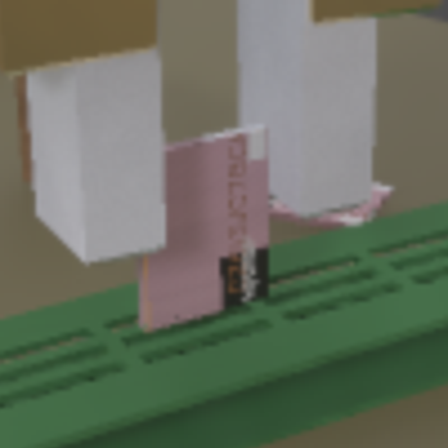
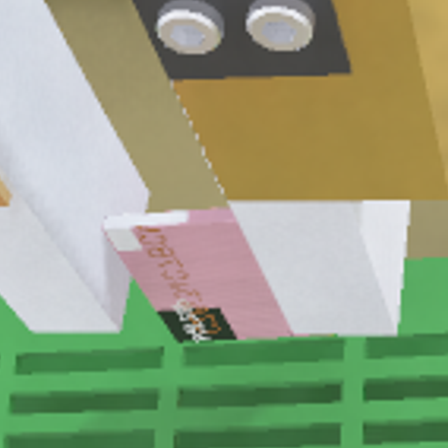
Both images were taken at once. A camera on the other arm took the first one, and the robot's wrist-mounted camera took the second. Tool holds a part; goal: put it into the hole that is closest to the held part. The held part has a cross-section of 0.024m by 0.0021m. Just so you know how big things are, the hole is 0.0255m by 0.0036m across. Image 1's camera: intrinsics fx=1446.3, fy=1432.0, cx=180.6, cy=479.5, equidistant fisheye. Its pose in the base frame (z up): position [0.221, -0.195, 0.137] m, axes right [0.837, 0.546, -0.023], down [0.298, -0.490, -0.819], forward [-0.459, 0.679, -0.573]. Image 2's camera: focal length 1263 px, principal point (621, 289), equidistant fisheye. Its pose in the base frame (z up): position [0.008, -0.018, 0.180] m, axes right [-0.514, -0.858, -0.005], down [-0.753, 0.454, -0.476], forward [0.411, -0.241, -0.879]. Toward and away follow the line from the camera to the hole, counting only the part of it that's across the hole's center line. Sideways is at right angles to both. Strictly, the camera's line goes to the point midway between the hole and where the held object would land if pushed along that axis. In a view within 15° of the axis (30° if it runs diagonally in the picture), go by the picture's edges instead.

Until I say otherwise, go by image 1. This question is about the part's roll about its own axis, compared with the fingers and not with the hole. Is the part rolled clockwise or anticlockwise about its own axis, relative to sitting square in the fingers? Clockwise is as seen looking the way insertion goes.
anticlockwise
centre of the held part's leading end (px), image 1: (205, 312)
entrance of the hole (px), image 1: (207, 340)
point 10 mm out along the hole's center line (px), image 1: (206, 289)
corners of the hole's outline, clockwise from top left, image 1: (137, 355), (264, 318), (275, 326), (147, 364)
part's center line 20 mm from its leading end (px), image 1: (203, 206)
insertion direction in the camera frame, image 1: [0.02, 0.82, 0.57]
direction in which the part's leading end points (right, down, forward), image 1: [0.02, 0.82, 0.57]
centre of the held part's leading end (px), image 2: (255, 332)
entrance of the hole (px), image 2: (261, 353)
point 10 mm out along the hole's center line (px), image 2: (244, 322)
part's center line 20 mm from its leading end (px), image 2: (217, 264)
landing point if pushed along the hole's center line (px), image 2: (265, 350)
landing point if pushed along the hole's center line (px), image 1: (205, 342)
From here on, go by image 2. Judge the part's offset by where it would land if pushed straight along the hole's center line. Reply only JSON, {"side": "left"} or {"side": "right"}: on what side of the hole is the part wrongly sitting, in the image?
{"side": "right"}
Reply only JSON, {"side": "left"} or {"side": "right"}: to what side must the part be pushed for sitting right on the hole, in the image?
{"side": "left"}
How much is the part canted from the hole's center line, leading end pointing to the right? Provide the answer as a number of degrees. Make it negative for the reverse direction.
0
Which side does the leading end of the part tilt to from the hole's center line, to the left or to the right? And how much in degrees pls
0°
